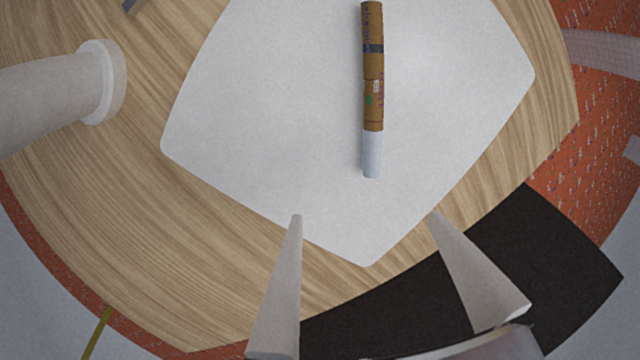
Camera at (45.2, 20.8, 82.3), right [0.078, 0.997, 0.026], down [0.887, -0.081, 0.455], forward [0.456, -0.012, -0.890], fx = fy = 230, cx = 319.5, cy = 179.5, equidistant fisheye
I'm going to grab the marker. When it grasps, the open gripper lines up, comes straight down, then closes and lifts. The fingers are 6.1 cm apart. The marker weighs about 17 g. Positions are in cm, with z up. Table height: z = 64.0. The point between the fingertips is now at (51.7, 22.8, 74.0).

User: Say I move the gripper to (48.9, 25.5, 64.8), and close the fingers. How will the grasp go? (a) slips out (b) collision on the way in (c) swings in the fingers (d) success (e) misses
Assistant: d

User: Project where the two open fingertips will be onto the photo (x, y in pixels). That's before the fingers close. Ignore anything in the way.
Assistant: (339, 114) and (412, 118)

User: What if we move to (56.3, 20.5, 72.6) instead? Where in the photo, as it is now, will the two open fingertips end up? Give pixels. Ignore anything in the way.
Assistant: (276, 266) and (372, 265)

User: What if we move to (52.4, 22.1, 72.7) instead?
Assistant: (292, 218) and (406, 216)
